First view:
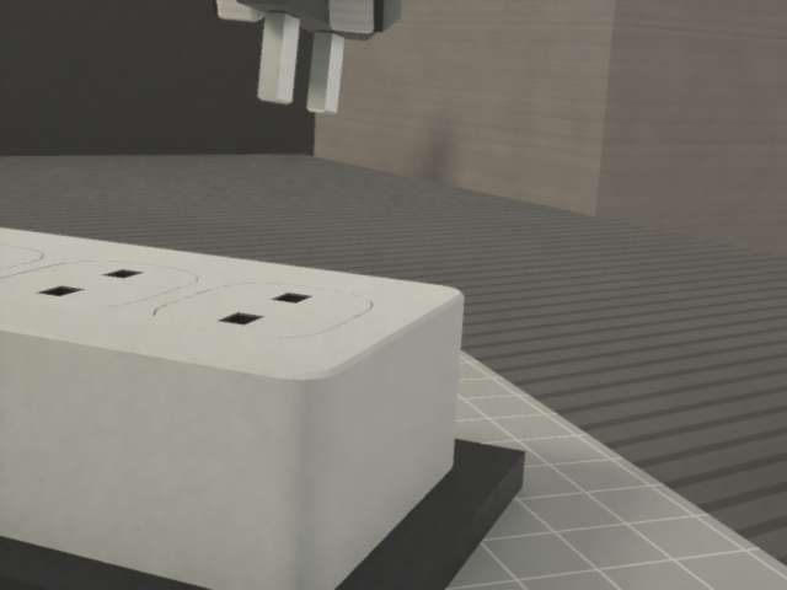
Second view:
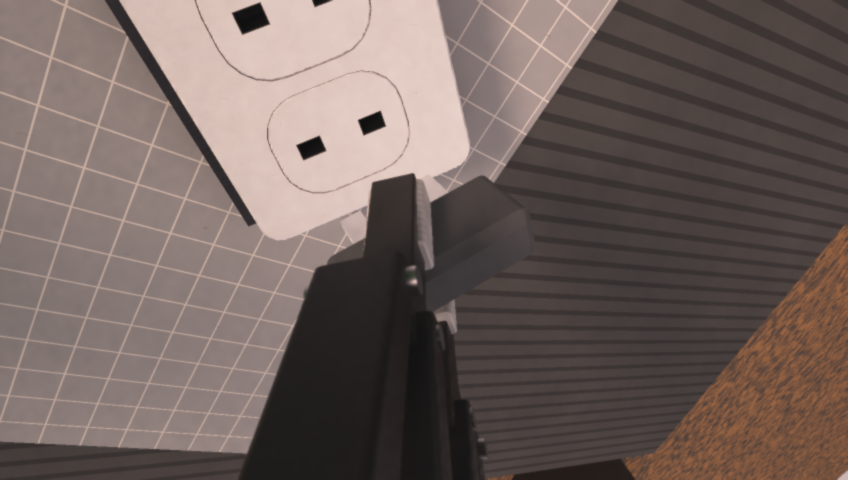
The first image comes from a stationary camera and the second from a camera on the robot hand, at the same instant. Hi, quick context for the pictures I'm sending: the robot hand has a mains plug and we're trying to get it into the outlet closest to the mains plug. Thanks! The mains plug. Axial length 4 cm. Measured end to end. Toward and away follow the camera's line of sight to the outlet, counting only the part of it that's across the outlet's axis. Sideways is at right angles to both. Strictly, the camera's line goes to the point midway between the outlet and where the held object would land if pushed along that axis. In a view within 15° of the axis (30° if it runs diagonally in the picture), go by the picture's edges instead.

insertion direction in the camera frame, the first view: [-0.05, 0.98, 0.22]
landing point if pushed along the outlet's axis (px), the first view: (292, 307)
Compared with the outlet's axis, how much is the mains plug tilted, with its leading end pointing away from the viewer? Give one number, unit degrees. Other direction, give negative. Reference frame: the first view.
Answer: -6
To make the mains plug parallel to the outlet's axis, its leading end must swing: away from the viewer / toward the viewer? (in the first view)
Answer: away
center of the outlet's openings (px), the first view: (267, 307)
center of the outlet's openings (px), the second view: (342, 135)
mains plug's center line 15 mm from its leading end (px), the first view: (306, 30)
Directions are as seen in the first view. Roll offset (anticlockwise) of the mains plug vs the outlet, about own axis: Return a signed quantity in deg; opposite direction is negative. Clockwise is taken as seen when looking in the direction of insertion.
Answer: 1
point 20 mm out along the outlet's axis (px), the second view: (355, 161)
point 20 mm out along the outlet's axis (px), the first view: (270, 210)
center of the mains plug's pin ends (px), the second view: (386, 201)
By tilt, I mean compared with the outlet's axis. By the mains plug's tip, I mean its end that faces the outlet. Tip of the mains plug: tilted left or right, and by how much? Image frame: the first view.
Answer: Left by 4°
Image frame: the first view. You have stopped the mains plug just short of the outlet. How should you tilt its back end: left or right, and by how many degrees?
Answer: Left, 4°
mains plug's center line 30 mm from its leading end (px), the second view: (435, 259)
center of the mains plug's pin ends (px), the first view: (299, 107)
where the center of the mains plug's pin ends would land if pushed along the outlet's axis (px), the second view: (354, 142)
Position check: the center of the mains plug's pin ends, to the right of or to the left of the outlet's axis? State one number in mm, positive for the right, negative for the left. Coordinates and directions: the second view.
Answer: 2.5
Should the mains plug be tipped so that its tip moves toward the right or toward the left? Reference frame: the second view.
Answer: Its tip should move toward the right.
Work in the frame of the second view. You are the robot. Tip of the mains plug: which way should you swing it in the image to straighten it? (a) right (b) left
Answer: a
